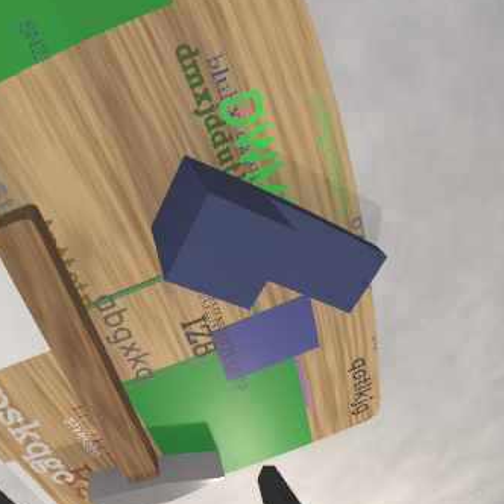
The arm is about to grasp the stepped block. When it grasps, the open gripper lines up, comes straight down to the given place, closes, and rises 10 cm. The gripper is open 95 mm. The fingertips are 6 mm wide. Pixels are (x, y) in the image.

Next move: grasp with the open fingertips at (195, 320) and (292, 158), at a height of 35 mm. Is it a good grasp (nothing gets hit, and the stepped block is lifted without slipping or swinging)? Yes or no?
Yes
